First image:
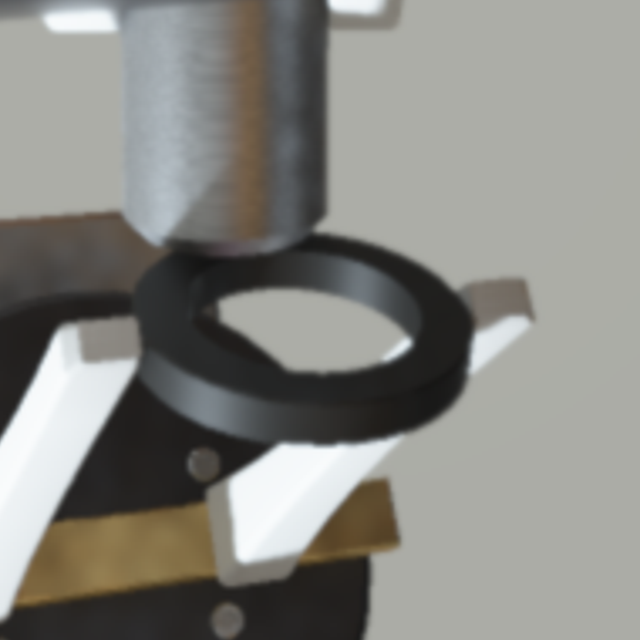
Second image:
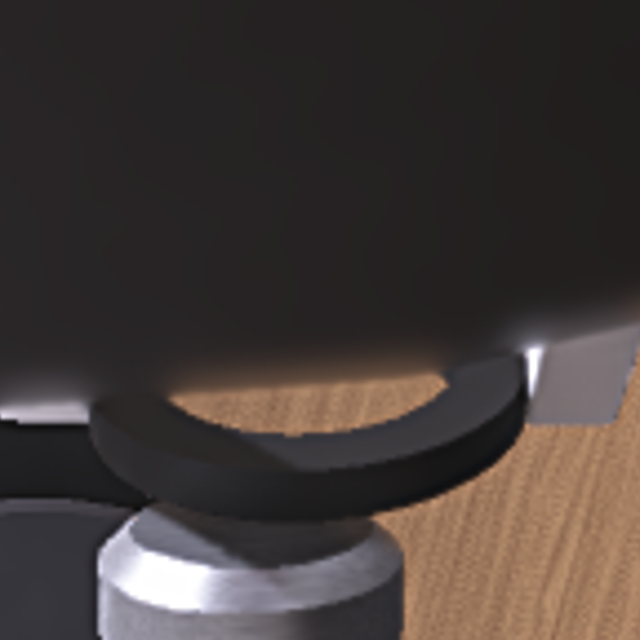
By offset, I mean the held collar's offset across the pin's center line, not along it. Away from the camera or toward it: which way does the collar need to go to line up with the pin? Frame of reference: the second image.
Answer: toward
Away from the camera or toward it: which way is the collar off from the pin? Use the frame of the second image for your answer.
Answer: away
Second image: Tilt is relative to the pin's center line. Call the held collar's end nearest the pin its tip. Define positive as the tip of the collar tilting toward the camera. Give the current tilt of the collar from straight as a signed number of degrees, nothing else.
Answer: -11.0
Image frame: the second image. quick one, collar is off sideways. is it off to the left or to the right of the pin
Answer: to the right
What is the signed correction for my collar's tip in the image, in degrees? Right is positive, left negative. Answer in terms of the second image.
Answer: -2.5°
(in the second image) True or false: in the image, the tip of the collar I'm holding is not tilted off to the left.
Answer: True
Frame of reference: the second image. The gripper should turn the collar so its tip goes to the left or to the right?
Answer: So the tip goes to the left.
